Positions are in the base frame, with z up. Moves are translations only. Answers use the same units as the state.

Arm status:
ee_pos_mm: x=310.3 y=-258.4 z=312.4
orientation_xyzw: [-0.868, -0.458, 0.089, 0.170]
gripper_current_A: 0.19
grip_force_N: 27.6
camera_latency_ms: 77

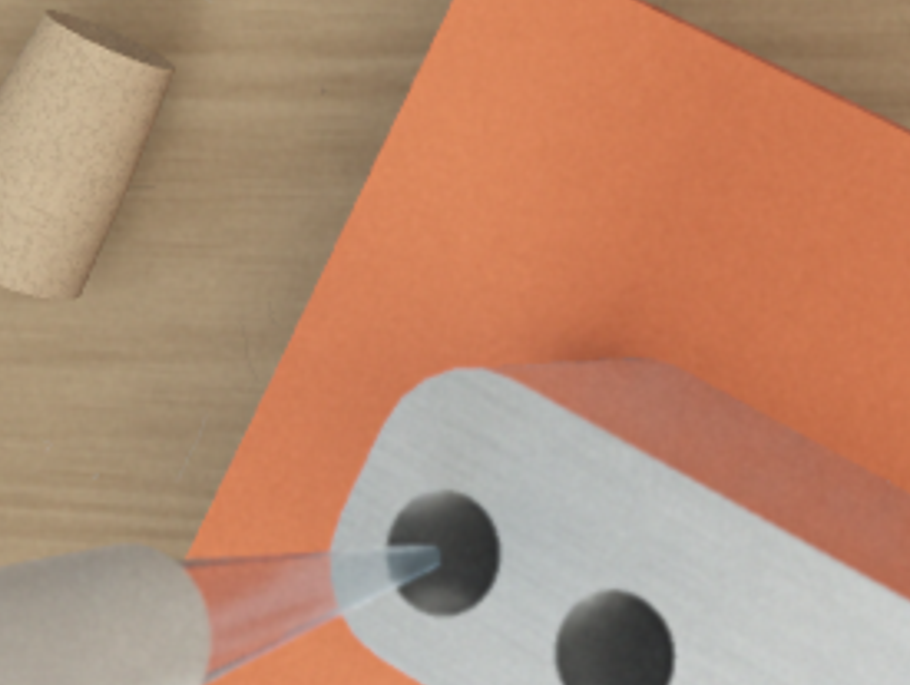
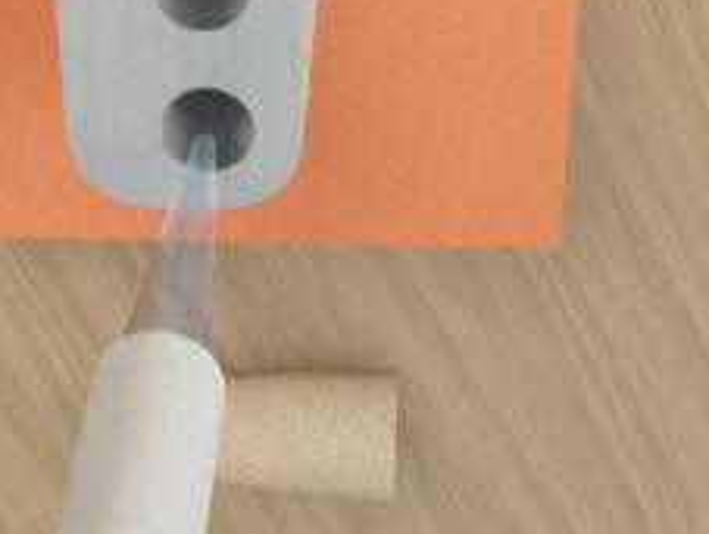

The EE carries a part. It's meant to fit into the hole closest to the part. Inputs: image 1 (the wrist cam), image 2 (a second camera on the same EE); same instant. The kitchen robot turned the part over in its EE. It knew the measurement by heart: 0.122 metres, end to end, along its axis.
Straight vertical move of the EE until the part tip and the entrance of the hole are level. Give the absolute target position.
x=310.3 y=-258.4 z=309.4

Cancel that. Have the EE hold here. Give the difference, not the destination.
x=0.0 y=0.0 z=0.0
